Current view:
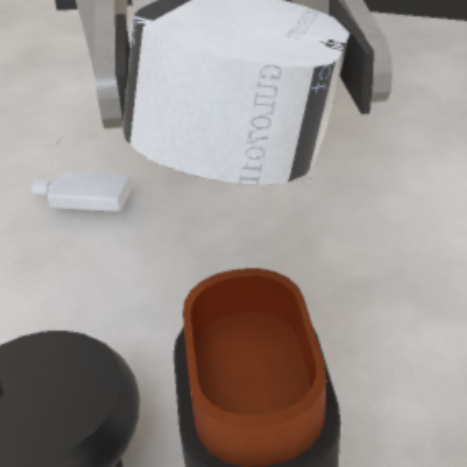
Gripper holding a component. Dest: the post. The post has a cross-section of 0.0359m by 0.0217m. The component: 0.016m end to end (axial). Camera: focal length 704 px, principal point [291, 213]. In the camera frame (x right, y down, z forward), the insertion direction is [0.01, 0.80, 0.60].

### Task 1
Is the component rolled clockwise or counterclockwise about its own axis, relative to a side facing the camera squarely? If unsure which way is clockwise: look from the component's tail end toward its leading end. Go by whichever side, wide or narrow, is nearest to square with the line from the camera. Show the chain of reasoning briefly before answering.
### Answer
Across its leading end, its midline runs from [147, 103] to [319, 147]
Square to the camera, that would run from [143, 108] to [320, 142]
So it's rolled about 10° clockwise
Answer: Clockwise

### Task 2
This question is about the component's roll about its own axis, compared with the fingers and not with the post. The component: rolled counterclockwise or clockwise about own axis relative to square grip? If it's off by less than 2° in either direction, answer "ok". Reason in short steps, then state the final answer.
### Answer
Across its leading end, its midline runs from [147, 103] to [319, 147]
Square in the fingers, that would run from [142, 114] to [318, 136]
So it's rolled about 20° clockwise
Answer: Clockwise

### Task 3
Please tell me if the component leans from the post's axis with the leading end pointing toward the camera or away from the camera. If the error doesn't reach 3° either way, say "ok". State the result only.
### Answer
Toward

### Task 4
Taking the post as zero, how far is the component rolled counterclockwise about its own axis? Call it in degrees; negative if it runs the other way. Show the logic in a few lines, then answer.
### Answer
Across its leading end, its midline runs from [147, 103] to [319, 147]
Matched to the post, that would run from [142, 115] to [317, 135]
So it's rolled about 21° clockwise
Answer: -21

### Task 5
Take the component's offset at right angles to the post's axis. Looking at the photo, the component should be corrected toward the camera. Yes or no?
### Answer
Yes

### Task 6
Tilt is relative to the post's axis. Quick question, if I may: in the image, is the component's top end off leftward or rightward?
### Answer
It is off 13° rightward.

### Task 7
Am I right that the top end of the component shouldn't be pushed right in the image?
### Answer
Yes
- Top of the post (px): [250, 338]
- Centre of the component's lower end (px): [233, 125]
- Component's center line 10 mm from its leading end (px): [244, 61]
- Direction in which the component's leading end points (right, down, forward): [-0.20, 0.87, 0.45]
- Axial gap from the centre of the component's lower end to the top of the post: 34.8 mm
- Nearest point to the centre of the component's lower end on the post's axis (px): [240, 163]
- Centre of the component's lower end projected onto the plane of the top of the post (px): [243, 295]
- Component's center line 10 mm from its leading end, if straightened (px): [229, 64]
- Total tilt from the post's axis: 15°
